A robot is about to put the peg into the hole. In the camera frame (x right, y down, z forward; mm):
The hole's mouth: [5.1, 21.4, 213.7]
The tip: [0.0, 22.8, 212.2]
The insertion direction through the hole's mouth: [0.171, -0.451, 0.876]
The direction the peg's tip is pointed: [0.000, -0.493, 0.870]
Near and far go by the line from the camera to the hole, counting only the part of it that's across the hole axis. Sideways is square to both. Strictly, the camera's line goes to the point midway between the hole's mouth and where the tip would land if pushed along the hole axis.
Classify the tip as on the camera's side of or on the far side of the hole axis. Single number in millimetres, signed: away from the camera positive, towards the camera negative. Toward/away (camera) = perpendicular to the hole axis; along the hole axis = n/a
1.6
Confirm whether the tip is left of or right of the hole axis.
Left
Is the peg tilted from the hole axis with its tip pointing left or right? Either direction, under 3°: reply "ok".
Left
